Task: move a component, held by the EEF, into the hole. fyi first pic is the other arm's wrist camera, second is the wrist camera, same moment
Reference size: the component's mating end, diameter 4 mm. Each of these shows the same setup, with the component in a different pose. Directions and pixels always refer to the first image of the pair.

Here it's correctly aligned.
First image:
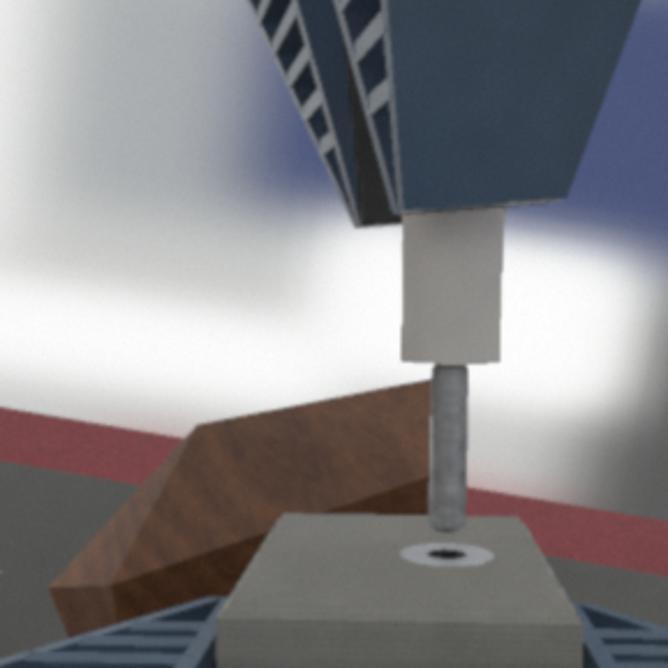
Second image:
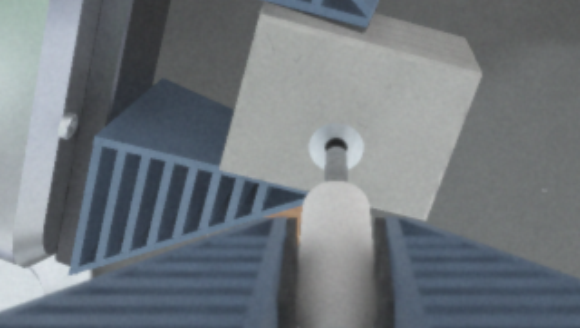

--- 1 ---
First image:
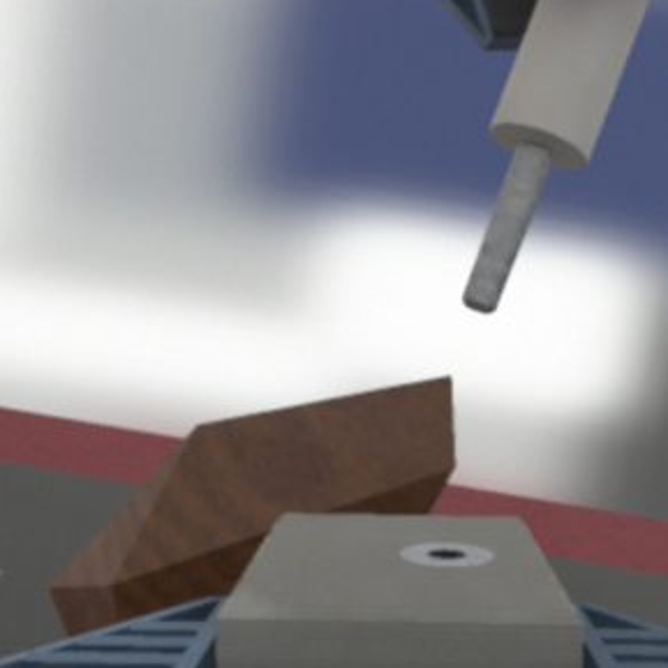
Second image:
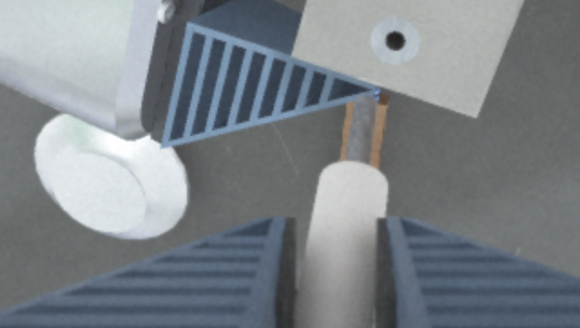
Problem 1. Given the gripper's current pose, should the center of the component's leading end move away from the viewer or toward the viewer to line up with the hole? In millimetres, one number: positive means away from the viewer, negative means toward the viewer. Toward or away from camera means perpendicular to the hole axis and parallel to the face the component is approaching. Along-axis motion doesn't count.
2

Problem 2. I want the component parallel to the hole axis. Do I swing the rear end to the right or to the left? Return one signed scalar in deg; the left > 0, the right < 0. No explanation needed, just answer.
19.4

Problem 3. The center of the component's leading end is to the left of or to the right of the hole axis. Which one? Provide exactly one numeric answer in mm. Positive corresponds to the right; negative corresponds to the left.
3
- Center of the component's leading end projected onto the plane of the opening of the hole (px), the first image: [470, 559]

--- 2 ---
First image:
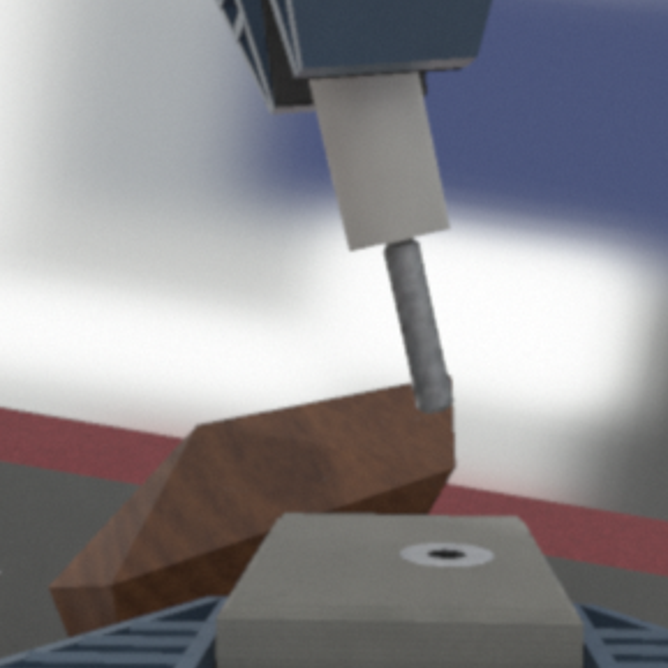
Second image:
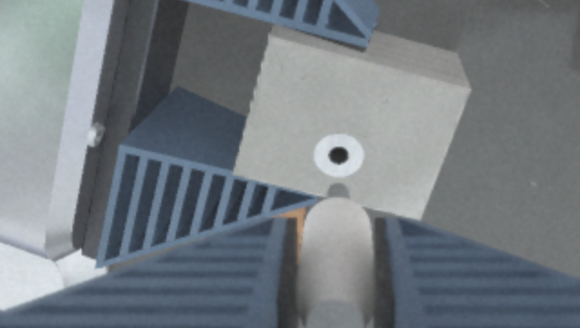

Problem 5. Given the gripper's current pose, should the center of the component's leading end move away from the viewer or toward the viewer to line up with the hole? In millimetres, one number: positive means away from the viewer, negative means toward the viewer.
1

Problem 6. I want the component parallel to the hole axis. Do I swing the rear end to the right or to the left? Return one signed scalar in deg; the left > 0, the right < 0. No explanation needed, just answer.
-13.2

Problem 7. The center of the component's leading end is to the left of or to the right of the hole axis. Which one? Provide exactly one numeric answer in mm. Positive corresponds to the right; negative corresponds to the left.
-1
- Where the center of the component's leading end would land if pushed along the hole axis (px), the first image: [434, 555]

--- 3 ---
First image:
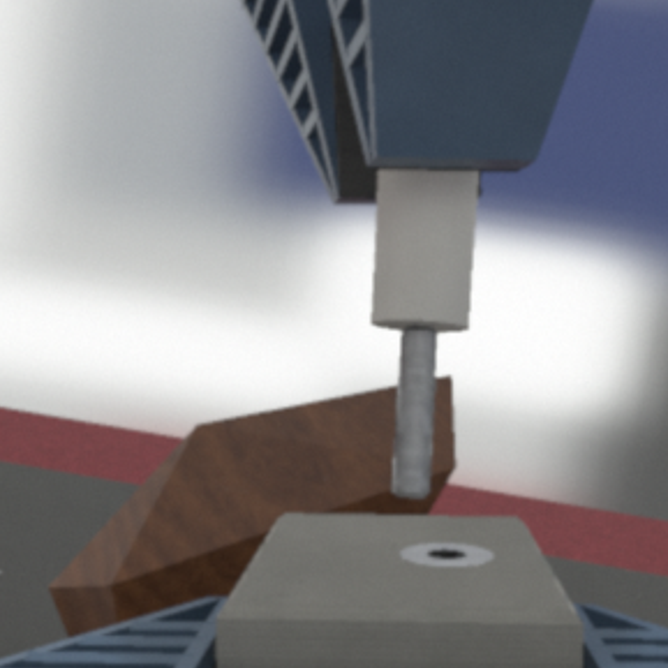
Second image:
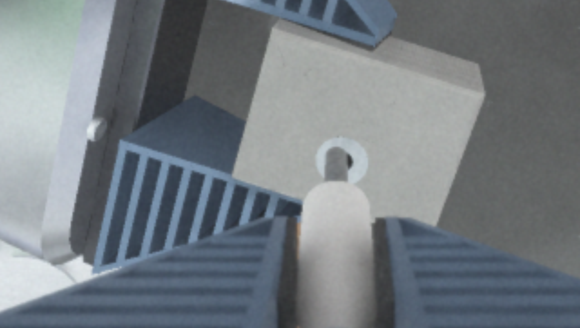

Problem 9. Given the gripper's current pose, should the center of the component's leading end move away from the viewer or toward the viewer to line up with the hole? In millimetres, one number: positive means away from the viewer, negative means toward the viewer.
2

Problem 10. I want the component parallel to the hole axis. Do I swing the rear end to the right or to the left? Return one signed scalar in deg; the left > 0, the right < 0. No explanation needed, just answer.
2.2

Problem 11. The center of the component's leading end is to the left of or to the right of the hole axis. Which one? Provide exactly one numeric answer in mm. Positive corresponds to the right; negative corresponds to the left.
-4
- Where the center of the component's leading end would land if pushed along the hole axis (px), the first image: [409, 557]

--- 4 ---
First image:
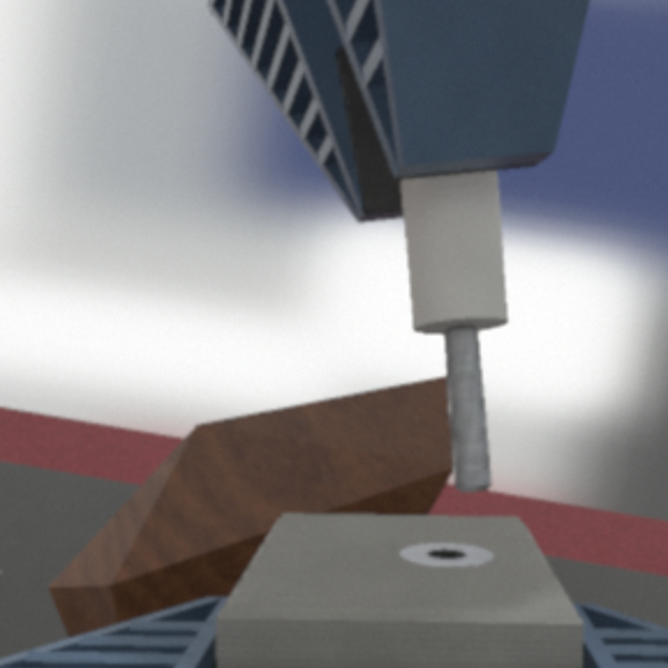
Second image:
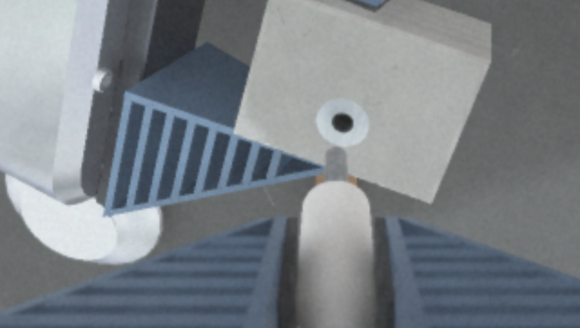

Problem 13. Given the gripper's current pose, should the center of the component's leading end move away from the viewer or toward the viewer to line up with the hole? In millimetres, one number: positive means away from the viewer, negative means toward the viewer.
-1

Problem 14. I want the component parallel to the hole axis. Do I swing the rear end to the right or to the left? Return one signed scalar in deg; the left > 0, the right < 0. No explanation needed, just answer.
-5.7

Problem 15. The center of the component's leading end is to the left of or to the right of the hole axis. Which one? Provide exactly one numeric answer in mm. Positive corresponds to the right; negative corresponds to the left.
3
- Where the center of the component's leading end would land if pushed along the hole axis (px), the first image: [472, 553]
